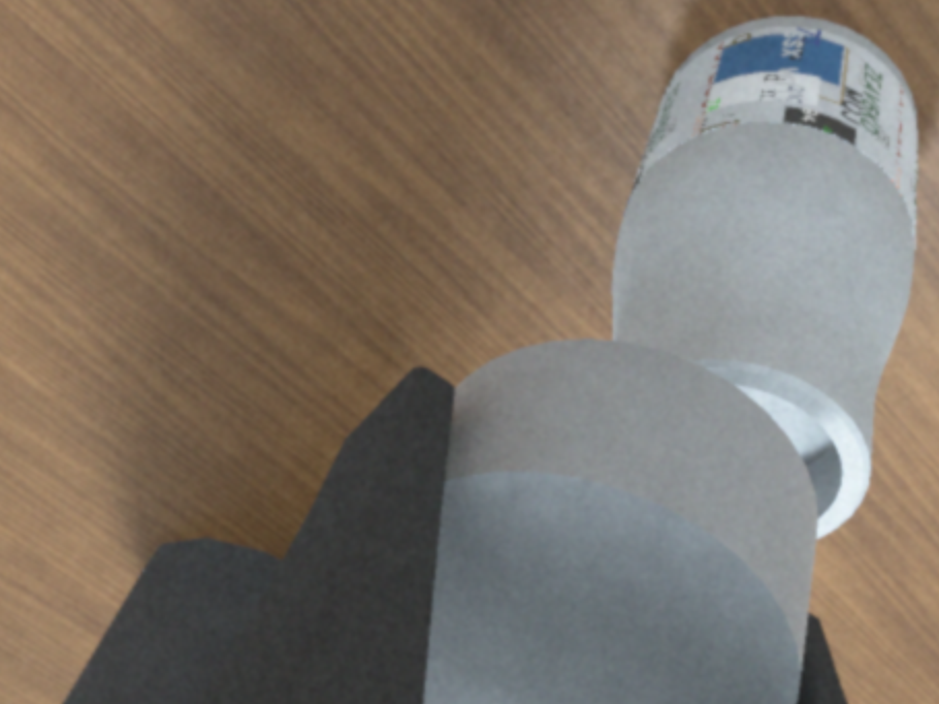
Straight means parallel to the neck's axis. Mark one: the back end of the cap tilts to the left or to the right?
left
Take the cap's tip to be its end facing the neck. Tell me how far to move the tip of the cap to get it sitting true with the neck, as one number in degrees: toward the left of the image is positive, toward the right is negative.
2°
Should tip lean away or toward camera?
toward
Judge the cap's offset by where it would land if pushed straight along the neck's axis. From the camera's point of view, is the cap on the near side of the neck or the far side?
The near side.
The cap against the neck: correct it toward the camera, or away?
away
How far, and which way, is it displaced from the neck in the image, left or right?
11.8 mm left
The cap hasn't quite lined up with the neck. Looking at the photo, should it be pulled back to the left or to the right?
It should be pulled back to the right.
